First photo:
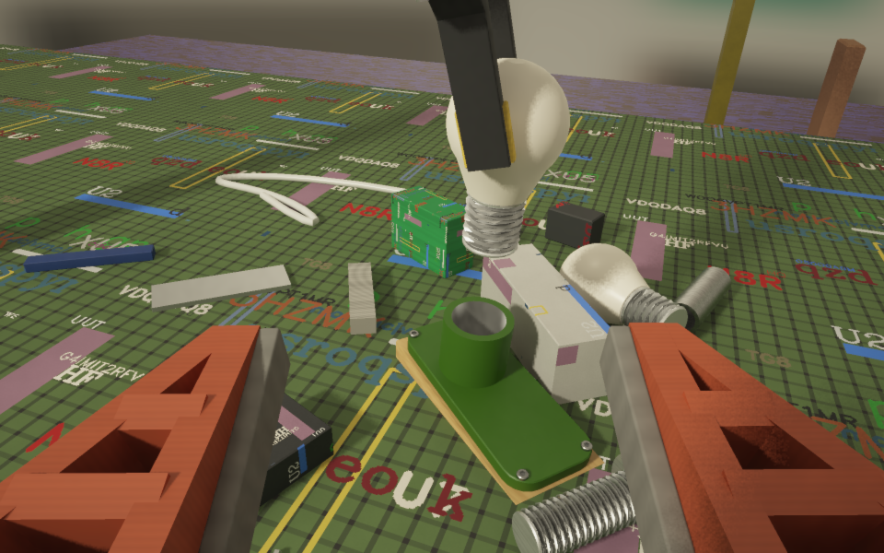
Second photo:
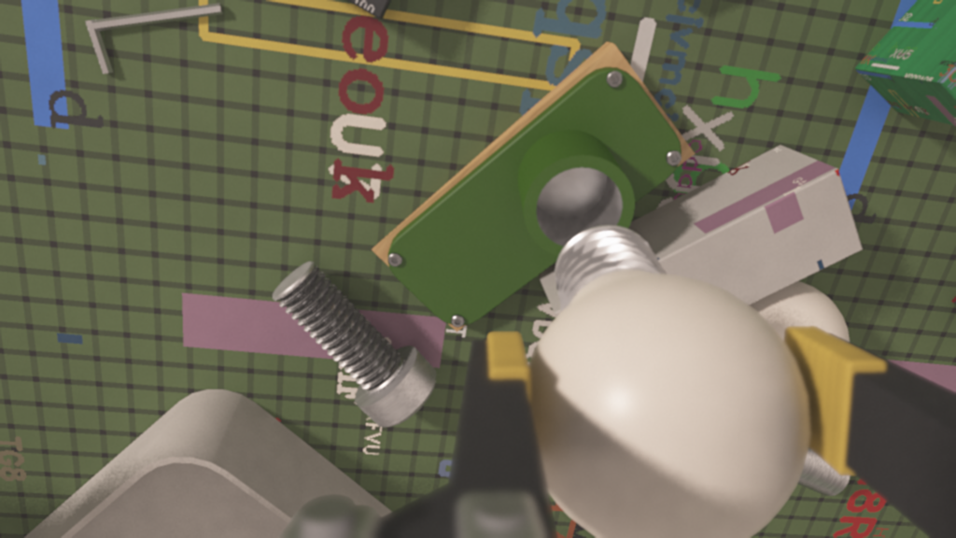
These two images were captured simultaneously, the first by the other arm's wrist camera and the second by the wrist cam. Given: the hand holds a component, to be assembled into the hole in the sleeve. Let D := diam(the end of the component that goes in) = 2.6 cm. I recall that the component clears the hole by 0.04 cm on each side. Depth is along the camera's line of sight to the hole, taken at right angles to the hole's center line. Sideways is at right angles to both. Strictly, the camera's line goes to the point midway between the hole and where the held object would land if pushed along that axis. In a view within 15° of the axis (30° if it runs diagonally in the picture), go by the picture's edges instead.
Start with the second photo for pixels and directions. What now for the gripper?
It's lined up and straight, so slide it straight in.
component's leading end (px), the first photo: (489, 243)
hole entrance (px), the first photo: (479, 317)
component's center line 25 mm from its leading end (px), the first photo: (497, 193)
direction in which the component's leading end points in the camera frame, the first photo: [-0.08, 0.82, 0.57]
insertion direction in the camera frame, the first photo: [-0.08, 0.82, 0.56]
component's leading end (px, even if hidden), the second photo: (603, 269)
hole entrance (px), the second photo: (579, 209)
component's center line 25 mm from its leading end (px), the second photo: (623, 320)
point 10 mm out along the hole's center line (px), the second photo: (584, 221)
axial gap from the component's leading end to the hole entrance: 42.0 mm
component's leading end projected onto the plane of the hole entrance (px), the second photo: (579, 209)
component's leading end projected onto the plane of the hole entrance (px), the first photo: (479, 317)
